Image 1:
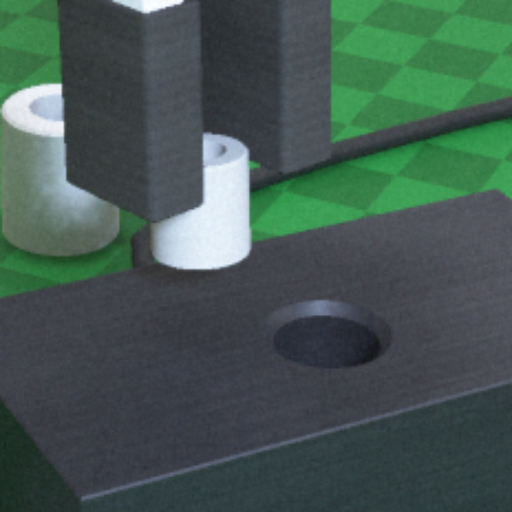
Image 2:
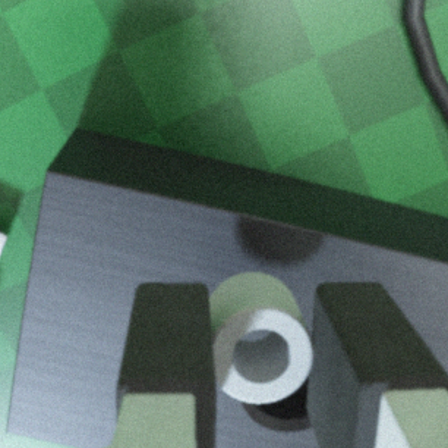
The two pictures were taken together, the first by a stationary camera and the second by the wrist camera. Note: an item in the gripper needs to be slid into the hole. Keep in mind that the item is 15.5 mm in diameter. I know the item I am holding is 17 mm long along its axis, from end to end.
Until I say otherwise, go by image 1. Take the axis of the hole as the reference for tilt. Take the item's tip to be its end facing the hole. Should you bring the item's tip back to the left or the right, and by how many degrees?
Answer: The left, 3.7°
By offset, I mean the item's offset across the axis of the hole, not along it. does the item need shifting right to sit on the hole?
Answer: yes
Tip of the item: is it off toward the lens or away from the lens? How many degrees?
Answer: Toward the lens, 4.9°
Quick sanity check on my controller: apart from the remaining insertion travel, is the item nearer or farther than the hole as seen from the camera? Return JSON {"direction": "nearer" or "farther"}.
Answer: {"direction": "farther"}
